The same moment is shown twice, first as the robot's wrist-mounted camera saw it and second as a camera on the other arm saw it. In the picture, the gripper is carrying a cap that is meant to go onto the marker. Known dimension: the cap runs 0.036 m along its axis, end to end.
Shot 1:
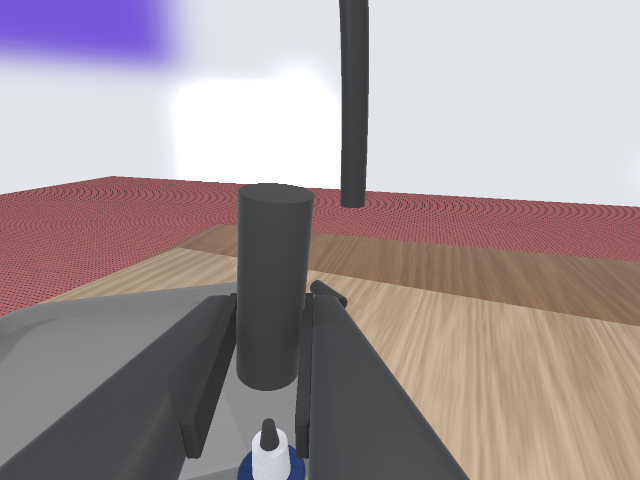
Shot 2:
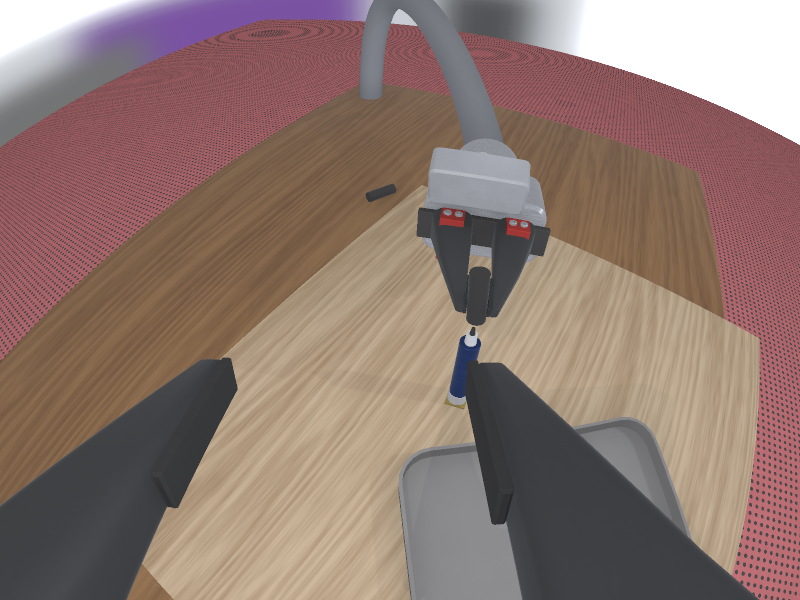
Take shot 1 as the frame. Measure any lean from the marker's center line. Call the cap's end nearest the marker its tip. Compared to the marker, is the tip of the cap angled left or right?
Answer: Left.

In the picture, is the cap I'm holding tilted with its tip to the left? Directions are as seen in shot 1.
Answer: Yes

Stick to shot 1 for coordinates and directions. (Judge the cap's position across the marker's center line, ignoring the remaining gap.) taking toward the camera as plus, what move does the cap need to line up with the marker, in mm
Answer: +2.9 mm

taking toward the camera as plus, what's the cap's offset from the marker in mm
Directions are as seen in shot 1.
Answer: -2.9 mm

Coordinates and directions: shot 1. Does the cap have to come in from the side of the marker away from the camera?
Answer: Yes

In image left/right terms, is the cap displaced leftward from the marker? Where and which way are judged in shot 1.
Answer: No

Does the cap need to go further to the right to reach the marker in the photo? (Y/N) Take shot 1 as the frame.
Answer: N
